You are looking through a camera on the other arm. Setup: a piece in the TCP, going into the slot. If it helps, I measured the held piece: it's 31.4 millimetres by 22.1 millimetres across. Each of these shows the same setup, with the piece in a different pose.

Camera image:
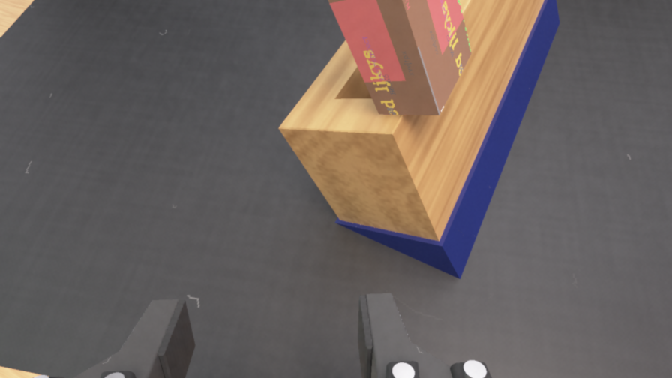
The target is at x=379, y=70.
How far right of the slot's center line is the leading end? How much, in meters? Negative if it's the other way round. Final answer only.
+0.0136
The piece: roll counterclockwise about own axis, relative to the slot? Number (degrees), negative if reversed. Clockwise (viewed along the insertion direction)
0.0
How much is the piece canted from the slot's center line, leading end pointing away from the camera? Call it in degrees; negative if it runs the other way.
0.0
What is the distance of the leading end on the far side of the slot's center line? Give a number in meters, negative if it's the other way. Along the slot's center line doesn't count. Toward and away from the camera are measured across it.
-0.0229

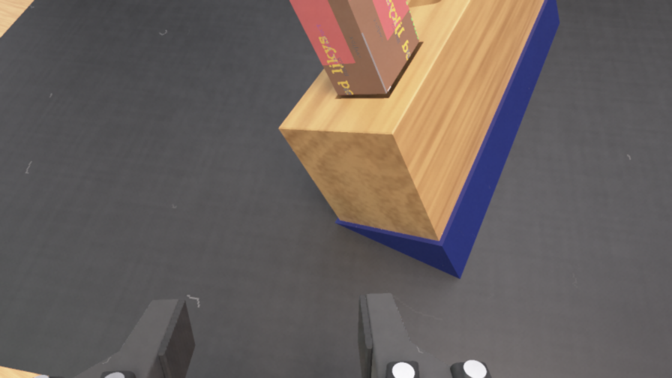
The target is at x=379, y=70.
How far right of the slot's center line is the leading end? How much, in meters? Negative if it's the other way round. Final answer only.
0.0000
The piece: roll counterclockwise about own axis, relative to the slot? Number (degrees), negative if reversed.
0.0
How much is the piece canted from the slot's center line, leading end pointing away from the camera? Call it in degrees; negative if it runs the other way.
0.0
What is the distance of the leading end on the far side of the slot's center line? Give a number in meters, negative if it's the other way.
0.0000

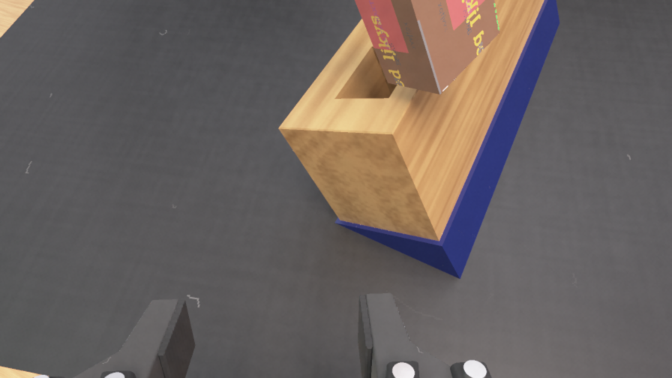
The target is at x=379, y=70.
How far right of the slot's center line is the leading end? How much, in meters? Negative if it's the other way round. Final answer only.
+0.0219
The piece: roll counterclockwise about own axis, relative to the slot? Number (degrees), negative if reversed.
-16.8
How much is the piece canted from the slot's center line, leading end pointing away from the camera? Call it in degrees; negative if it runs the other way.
-0.1
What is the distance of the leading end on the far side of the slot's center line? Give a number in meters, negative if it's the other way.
-0.0228
